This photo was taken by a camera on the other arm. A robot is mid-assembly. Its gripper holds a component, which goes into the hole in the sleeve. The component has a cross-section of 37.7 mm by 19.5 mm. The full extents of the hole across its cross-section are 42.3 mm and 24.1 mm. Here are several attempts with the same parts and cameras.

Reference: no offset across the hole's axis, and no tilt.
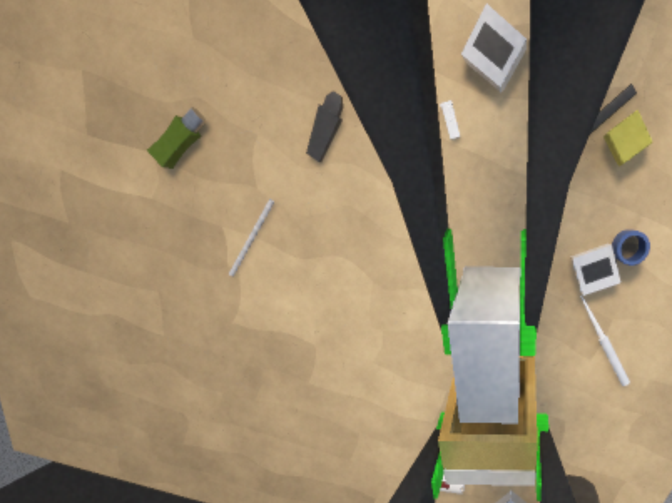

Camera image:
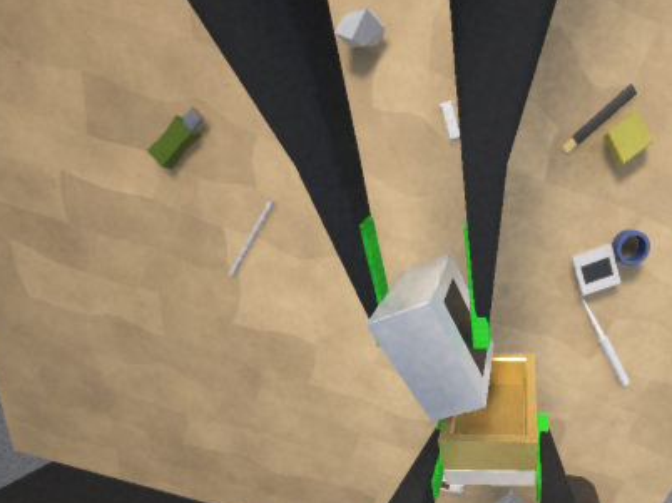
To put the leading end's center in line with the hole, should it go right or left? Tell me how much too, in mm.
9.5 mm right
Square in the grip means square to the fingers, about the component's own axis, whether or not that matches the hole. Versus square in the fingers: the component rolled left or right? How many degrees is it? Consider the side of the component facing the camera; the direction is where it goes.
0.3° left
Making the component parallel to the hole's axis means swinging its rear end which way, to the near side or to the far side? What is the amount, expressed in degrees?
4.6° to the near side
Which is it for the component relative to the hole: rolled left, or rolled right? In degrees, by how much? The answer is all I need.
0.0°
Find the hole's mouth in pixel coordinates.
(492, 391)

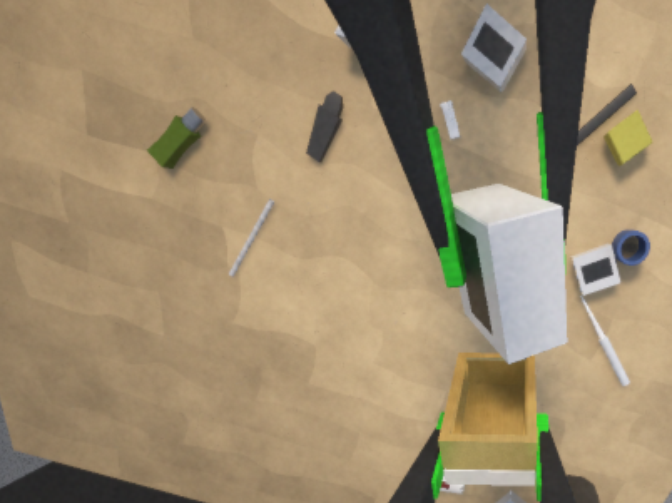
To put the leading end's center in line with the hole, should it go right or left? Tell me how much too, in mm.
7.1 mm left
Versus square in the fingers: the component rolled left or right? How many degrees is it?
26.6° right
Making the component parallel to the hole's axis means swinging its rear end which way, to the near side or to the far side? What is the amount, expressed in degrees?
1.2° to the near side
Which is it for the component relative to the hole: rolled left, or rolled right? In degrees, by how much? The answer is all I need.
26.6° right
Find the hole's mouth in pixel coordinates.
(492, 391)

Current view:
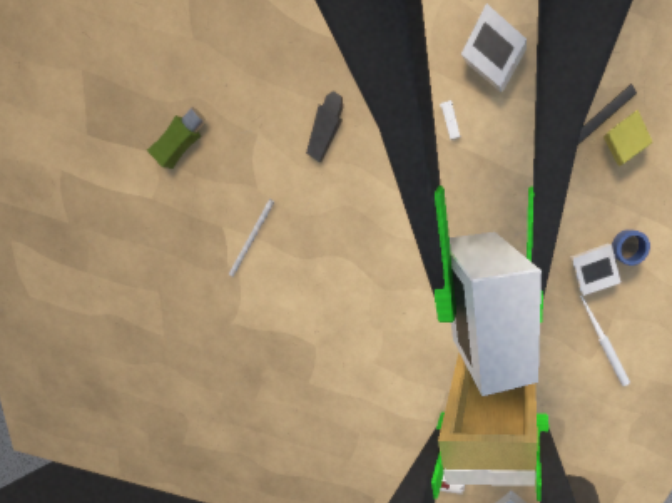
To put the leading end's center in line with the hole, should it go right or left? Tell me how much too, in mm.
0.3 mm left
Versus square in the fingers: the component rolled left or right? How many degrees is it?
22.1° right
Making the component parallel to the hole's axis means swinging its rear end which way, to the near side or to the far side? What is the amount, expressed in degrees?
1.8° to the near side
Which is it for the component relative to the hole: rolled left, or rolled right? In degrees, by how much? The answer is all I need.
22.4° right
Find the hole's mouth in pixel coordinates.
(492, 391)

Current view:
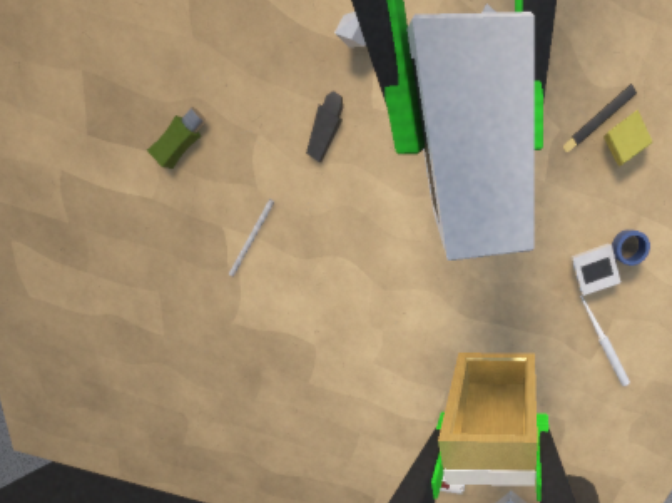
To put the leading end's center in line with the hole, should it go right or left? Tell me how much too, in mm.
2.2 mm right
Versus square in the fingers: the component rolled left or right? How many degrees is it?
15.1° right
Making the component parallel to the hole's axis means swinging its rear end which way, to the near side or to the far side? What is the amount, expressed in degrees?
0.3° to the far side
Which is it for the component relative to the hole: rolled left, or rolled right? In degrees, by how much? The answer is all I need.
15.1° right
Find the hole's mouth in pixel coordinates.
(492, 391)

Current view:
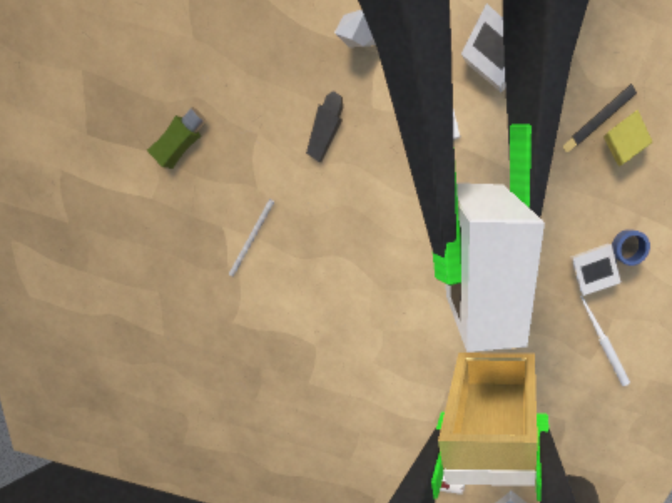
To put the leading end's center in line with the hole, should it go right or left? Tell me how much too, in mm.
2.1 mm right
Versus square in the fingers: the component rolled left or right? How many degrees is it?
21.4° left
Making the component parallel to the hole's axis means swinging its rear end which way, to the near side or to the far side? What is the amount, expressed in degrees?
0.1° to the near side
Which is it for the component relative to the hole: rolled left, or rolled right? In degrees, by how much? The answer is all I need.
18.4° right
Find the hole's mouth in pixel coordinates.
(492, 391)
